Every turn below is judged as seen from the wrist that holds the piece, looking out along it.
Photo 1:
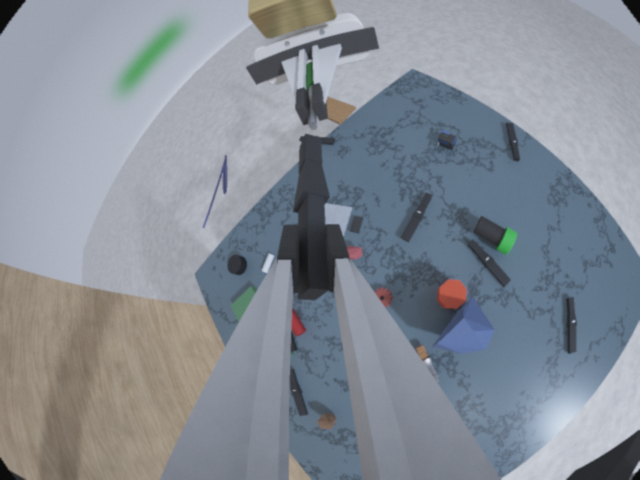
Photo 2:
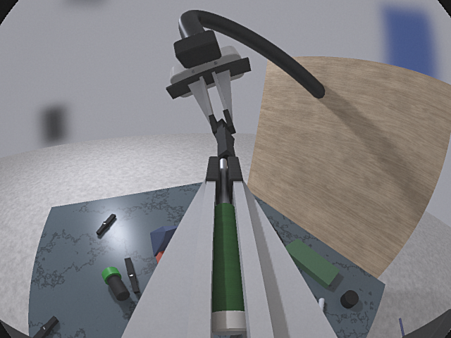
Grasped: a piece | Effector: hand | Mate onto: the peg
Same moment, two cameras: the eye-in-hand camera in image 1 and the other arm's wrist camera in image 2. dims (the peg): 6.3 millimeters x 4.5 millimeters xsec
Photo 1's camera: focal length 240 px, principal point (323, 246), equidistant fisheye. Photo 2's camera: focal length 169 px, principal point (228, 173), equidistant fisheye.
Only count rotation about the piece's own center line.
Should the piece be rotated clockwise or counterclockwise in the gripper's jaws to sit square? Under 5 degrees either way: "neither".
Counterclockwise
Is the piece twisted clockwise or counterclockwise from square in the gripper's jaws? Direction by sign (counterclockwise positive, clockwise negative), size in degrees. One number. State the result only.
-19
